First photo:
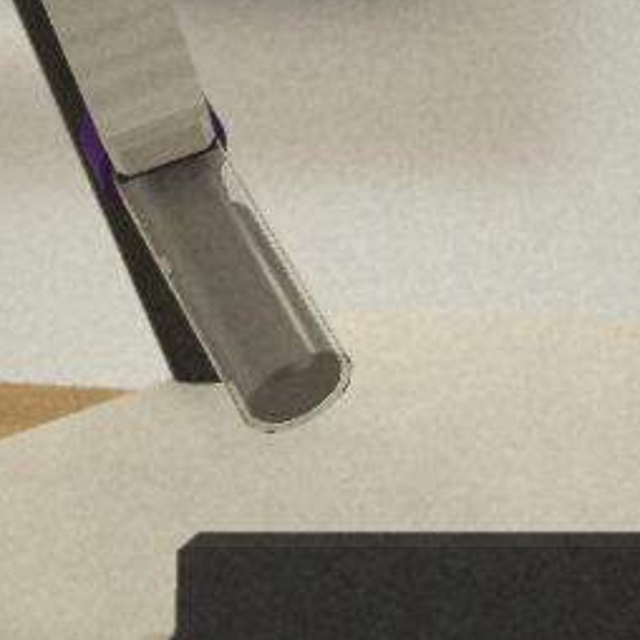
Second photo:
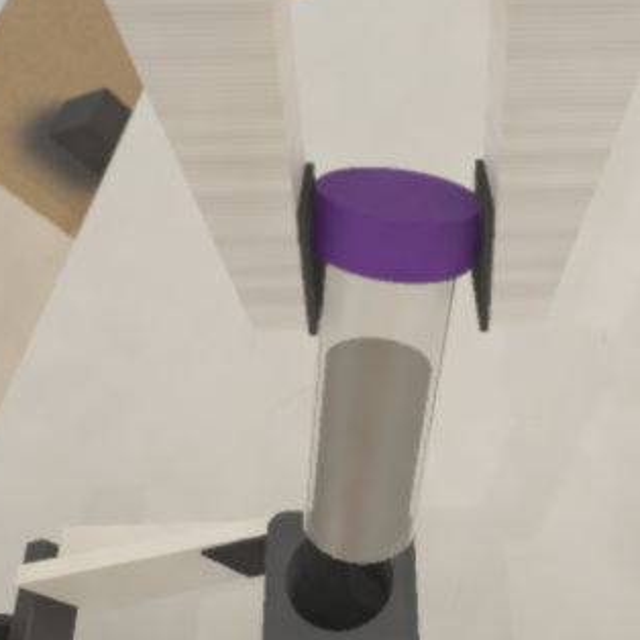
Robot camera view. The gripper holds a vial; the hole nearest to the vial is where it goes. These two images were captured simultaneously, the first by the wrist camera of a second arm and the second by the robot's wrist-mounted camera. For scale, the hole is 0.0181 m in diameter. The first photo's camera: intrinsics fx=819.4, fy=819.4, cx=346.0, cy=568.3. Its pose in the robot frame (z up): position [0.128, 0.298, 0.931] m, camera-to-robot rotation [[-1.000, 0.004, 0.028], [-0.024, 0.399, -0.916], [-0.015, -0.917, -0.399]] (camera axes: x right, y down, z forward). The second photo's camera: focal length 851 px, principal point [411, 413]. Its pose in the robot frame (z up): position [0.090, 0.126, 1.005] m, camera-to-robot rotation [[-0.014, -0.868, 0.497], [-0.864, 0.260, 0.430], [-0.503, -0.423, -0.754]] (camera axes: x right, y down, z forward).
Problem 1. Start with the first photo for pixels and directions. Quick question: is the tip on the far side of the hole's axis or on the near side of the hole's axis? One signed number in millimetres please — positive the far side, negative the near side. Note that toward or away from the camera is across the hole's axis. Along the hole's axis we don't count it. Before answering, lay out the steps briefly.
The first photo: tip at [301, 398], hole at [300, 548]
The second photo: tip at [358, 529], hole at [339, 577]
Let g be the gap along the axis, d the offset away from the first photo's camera, and s the offset to the right in the first photo
s ≈ 0.0 mm
In the first photo it looks 19.7 mm out along the axis: 0.98 g - 0.18 d = 19.7
In the second photo it looks 3.4 mm across the axis (right is positive): 1.0 d - 0.04 s = 3.4
Solving: g = 20.7 mm, d = 3.4 mm
Final answer: 3.4
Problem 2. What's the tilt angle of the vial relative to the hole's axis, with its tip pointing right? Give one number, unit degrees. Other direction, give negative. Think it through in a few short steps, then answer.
Tip at [301, 398]
30 mm back along its center line: [204, 229]
If it were straight, that would be at [303, 190]
The difference has a component of 100.7 px left
At about 7.24 px/mm, that's 100.7 / 7.24 = 13.9 mm
Its tail end leans asin(13.9 / 30) = 28° that way, so its tip points right
Final answer: 28
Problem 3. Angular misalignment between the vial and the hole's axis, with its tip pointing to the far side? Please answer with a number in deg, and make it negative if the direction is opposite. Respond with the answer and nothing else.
-9
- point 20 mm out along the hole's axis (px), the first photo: [301, 394]
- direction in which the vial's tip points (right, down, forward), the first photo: [0.47, 0.85, -0.25]
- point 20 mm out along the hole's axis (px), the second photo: [335, 532]
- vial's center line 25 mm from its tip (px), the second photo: [376, 380]
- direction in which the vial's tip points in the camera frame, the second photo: [-0.13, 0.85, 0.52]
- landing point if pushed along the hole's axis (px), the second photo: [360, 576]
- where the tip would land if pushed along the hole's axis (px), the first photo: [300, 553]
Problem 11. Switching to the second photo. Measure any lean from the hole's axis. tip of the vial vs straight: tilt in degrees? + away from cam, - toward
-28°
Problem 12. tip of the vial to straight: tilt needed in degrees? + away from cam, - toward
+28°
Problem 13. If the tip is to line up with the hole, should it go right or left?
left
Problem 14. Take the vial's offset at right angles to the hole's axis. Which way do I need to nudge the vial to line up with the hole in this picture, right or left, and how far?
Left, 3.4 mm
